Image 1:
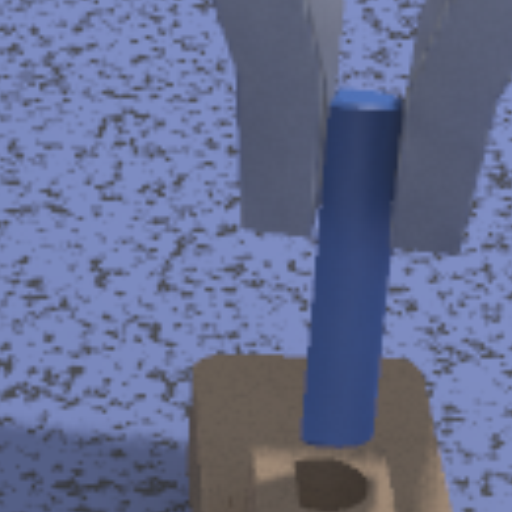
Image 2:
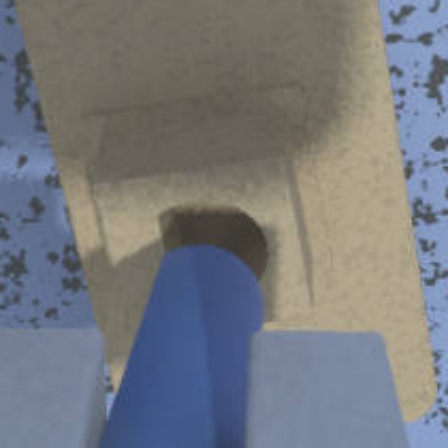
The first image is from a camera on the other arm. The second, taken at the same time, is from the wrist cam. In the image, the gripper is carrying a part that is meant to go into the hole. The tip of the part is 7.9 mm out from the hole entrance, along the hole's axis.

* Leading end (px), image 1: (328, 435)
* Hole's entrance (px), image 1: (323, 484)
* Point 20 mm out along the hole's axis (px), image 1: (336, 358)
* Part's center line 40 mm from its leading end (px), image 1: (356, 128)
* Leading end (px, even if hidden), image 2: (199, 306)
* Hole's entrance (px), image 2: (204, 254)
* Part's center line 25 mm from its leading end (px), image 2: (171, 428)
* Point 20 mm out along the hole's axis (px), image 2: (190, 399)
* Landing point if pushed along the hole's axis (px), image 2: (204, 254)
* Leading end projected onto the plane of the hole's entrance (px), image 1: (323, 484)
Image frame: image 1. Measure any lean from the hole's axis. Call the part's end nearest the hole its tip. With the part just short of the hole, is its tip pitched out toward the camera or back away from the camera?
Out toward the camera
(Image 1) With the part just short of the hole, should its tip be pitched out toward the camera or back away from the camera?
Back away from the camera
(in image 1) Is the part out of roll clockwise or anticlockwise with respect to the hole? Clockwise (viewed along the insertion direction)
Clockwise
